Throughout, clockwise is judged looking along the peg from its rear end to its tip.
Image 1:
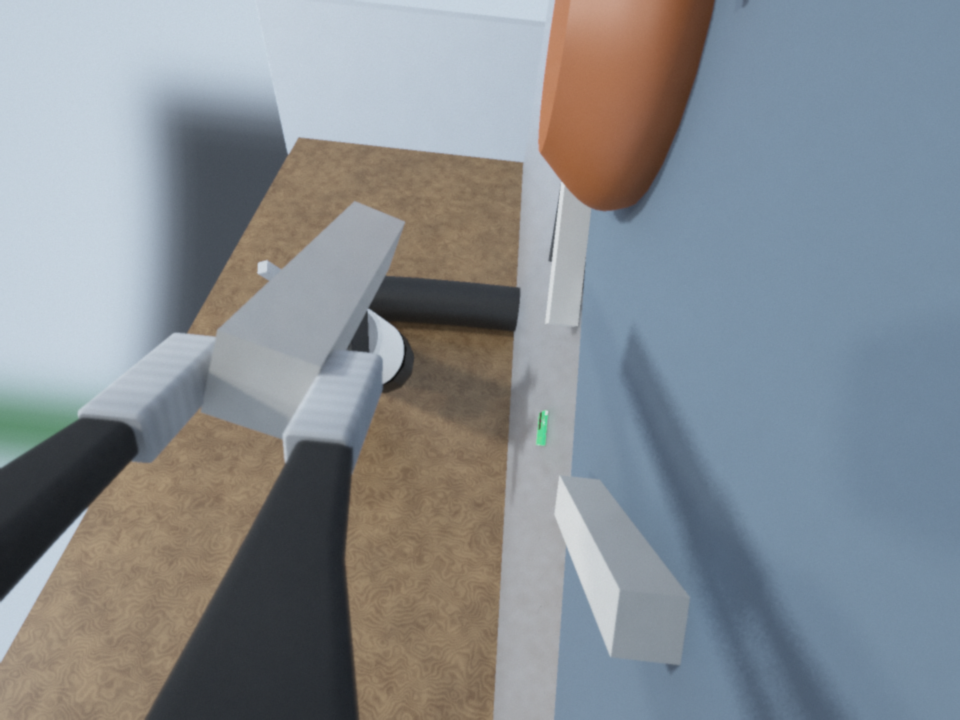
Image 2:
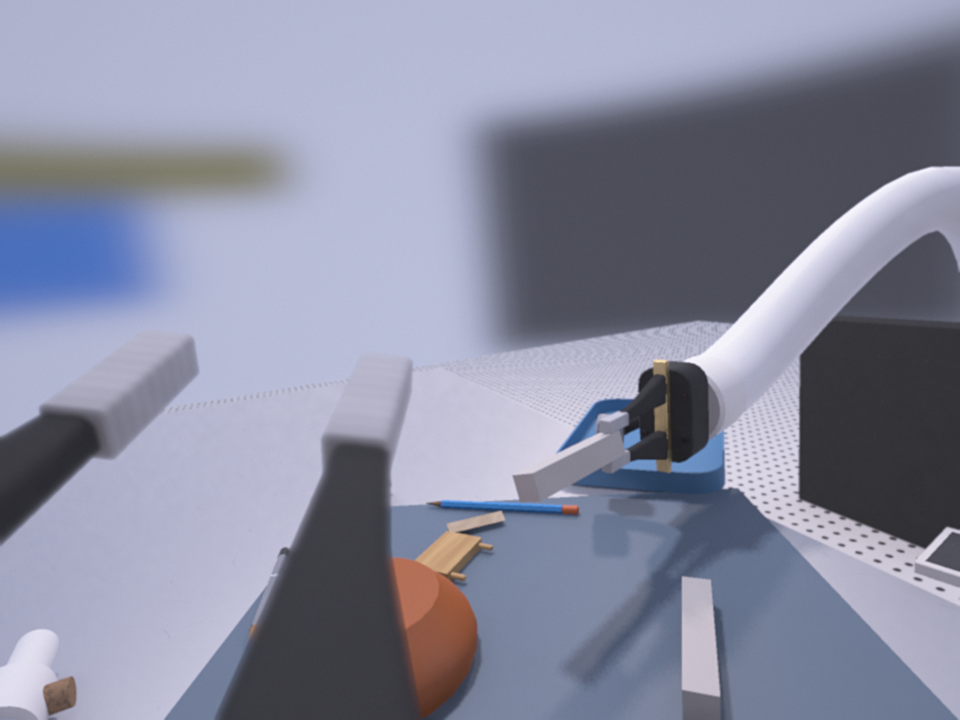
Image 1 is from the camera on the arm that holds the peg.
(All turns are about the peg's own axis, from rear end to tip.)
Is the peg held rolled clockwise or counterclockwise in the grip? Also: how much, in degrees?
clockwise, 17°

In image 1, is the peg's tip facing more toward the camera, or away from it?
away

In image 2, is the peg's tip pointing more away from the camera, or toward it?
toward
